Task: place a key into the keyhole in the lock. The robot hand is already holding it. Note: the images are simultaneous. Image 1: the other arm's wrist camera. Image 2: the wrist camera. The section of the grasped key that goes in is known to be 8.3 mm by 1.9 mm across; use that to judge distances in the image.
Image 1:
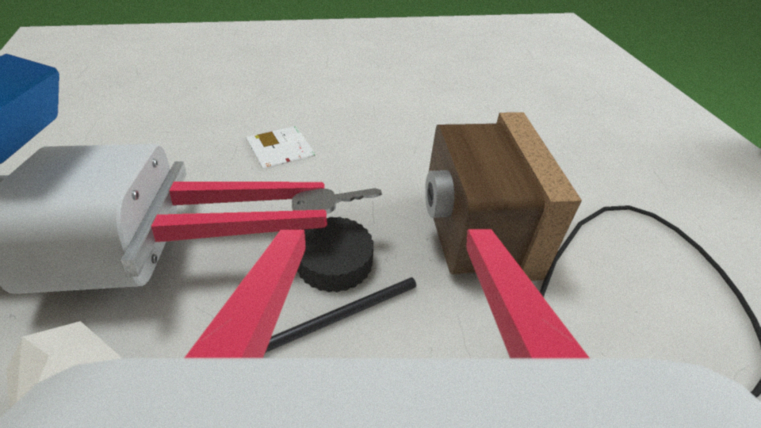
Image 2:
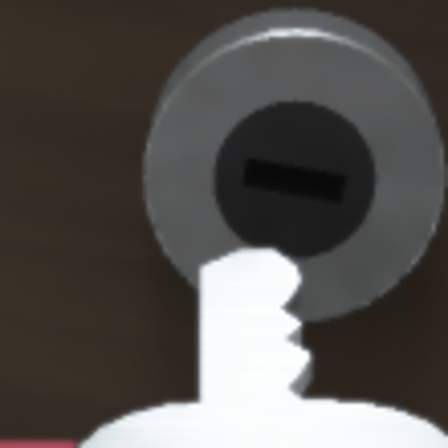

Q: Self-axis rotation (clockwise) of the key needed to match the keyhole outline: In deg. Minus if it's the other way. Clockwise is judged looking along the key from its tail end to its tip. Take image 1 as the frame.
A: 11
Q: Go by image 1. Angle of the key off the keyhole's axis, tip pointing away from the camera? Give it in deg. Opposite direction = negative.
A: -2
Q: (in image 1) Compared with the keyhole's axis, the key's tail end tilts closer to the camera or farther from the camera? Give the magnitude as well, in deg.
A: farther, 2°
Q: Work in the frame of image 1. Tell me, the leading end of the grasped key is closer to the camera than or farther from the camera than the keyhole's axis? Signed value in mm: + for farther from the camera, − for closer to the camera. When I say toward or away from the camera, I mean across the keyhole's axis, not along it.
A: 2.3
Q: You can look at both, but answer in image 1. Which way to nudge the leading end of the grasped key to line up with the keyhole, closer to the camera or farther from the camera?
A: closer
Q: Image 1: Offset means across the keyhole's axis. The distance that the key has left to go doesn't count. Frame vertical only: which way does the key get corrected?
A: Toward the bottom
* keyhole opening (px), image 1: (430, 194)
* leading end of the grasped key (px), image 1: (381, 192)
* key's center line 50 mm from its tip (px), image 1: (292, 206)
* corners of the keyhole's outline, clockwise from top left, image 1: (429, 187), (432, 198), (431, 201), (428, 191)
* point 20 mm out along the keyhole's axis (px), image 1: (395, 195)
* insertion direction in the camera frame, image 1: [0.99, -0.04, 0.13]
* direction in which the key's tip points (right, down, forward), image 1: [0.98, -0.16, 0.09]
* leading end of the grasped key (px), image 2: (256, 262)
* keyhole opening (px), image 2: (294, 180)
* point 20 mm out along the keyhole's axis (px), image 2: (297, 245)
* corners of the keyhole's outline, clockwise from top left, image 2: (246, 157), (347, 175), (341, 204), (241, 185)
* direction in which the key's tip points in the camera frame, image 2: [-0.02, -0.44, 0.90]
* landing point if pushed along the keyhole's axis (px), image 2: (257, 171)
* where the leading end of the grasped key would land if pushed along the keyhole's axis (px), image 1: (429, 190)
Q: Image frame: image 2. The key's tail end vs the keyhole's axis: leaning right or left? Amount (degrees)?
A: right, 1°
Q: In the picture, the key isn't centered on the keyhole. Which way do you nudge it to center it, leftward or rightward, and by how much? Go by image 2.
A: Rightward, 3.2 mm
